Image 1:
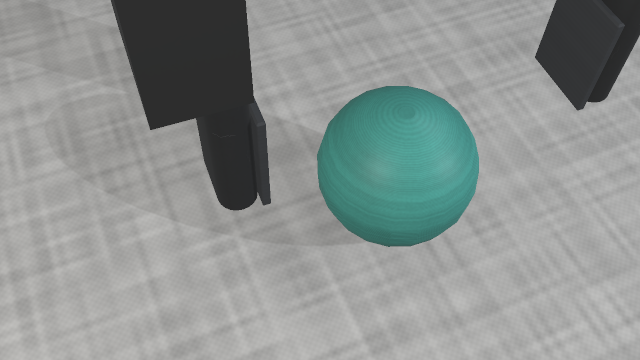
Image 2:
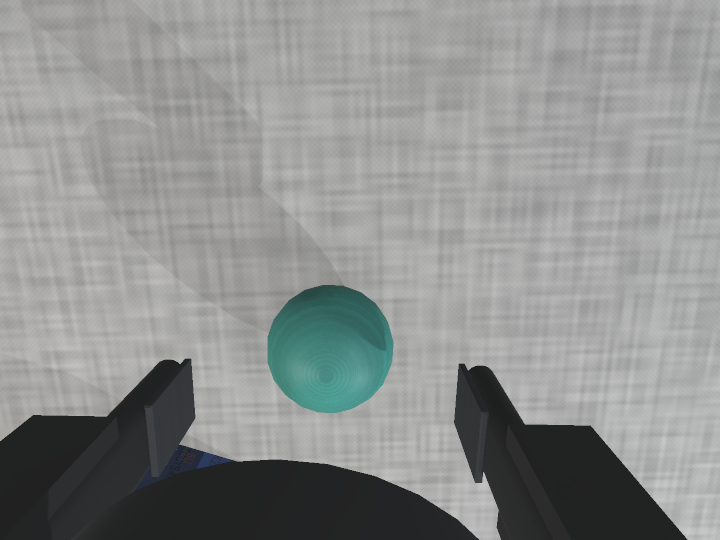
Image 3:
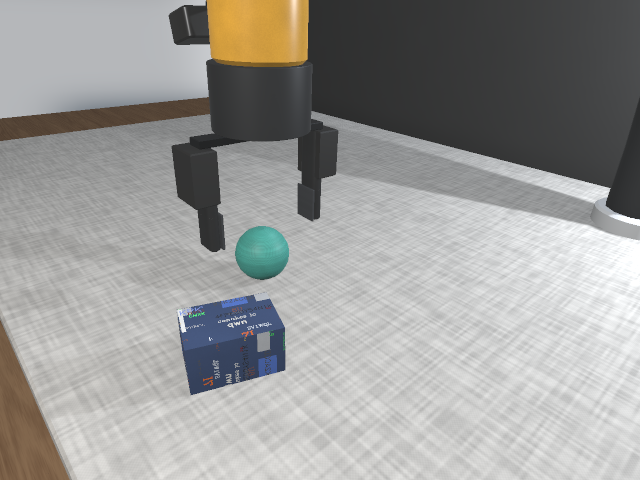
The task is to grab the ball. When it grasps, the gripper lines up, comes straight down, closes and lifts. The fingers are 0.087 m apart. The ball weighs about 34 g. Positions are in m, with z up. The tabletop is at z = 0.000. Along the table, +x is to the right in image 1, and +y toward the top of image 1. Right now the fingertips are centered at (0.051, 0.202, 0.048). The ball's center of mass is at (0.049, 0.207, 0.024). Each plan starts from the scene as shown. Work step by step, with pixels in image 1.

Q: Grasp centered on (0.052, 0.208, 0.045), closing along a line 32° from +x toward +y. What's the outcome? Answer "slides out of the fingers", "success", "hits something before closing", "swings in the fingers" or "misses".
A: Open fingertips: (279, 182) and (537, 59)
Their height above the table: 0.045 m
Way in: clear.
The fingers overlap it by 0.002 m from their tips.
They meet a corner or a slope.
That's too steep for friction to hold.
Answer: slides out of the fingers

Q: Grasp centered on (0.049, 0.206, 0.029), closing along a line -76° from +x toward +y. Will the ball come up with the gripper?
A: Open fingertips: (359, 54) and (452, 289)
Their height above the table: 0.029 m
Way in: clear.
The fingers overlap it by 0.019 m from their tips.
Width at the pads: 0.045 m
Once gripped, the pads press on it about 10° from head-on.
Weight: about 34 g
Center of mass: (396, 166), 0.000 m horizontally from the middle of where it's gripped
The pads can hold that.
Answer: Yes

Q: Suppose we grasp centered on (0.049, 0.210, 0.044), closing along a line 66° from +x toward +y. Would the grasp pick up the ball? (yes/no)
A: Open fingertips: (341, 237) and (452, 18)
Their height above the table: 0.044 m
Way in: clear.
The fingers overlap it by 0.003 m from their tips.
They meet a corner or a slope.
That's too steep for friction to hold.
Answer: no

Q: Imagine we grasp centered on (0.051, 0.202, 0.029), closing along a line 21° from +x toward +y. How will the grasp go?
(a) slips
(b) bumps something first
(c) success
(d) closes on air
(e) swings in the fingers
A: Open fingertips: (261, 211) and (535, 128)
Their height above the table: 0.029 m
Way in: clear.
The fingers overlap it by 0.019 m from their tips.
Width at the pads: 0.045 m
Once gripped, the pads press on it about 10° from head-on.
Weight: about 34 g
Center of mass: (396, 166), 0.005 m horizontally from the middle of where it's gripped
The pads can hold that.
Answer: c

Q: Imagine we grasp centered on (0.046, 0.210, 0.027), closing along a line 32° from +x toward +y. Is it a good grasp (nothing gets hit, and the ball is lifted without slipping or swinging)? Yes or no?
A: Open fingertips: (258, 216) and (499, 98)
Their height above the table: 0.027 m
Way in: clear.
The fingers overlap it by 0.021 m from their tips.
Width at the pads: 0.046 m
Once gripped, the pads press on it about 10° from head-on.
Weight: about 34 g
Center of mass: (396, 166), 0.004 m horizontally from the middle of where it's gripped
The pads can hold that.
Answer: Yes
